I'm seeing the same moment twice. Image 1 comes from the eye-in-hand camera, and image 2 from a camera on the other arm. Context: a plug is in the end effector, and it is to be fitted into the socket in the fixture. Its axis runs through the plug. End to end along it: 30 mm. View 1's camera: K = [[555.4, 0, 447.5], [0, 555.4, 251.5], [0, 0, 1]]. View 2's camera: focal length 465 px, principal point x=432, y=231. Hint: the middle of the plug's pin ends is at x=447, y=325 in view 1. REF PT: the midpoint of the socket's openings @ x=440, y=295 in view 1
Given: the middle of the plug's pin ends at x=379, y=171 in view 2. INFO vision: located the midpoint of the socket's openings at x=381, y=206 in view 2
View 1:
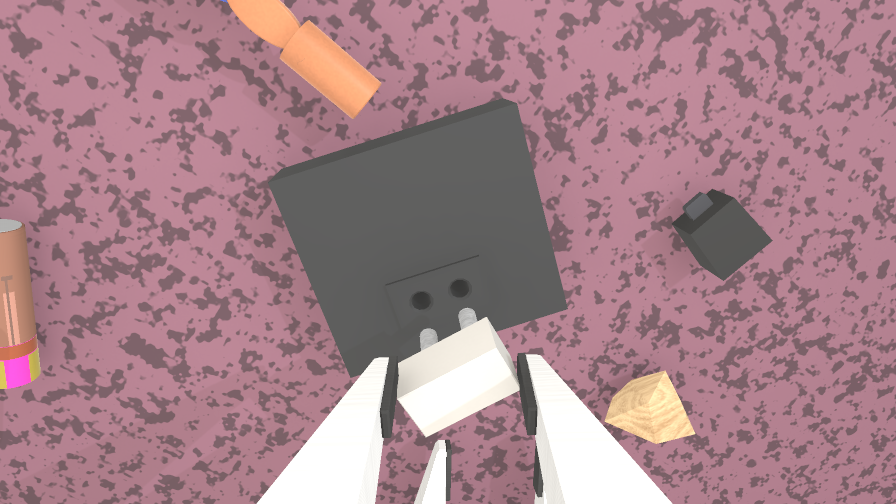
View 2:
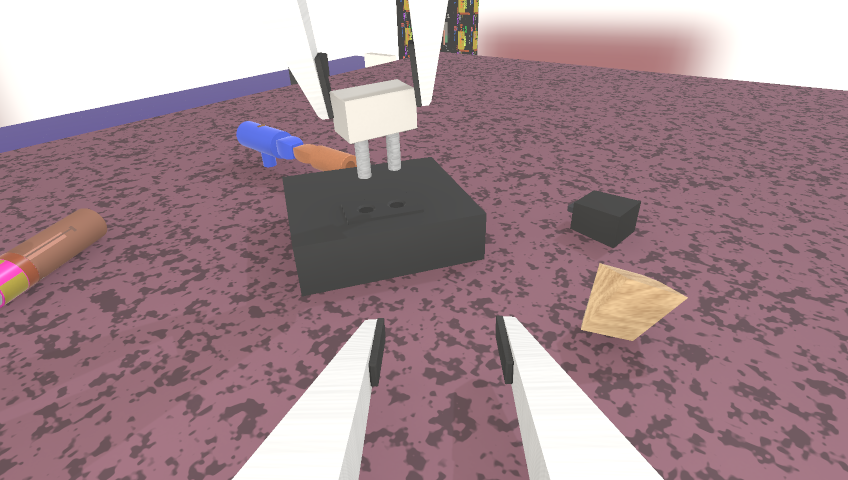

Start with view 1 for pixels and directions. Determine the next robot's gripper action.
Tilt the plug's back end 4° nearer to the camera, pivoting on its leading end. Turn it 12° clockwise, as seen from its back end. Shift the plug 2.4 mm nearer to the camera. Then guide it straight in.
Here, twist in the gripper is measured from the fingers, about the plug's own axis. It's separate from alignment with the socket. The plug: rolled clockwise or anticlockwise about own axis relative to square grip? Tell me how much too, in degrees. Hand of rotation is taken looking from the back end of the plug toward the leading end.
27° anticlockwise
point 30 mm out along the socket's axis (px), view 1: x=451, y=344
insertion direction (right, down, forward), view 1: [-0.10, -0.33, 0.94]
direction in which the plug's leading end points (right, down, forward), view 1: [-0.09, -0.40, 0.91]
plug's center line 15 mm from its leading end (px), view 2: x=376, y=132
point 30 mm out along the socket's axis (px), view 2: x=375, y=129
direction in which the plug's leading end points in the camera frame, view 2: [0.02, 0.83, 0.56]
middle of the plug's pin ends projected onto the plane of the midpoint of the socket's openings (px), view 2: x=382, y=208
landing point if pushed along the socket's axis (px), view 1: x=442, y=303
